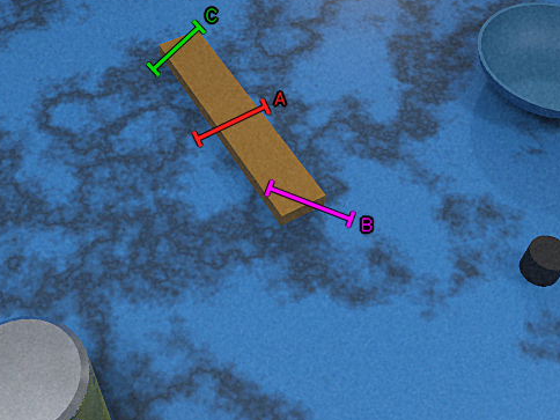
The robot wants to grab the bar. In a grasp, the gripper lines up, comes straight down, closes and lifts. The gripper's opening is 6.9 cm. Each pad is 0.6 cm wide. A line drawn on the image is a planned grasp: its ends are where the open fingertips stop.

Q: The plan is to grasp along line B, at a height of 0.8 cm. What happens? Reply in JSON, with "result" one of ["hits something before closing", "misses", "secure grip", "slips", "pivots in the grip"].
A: {"result": "hits something before closing"}
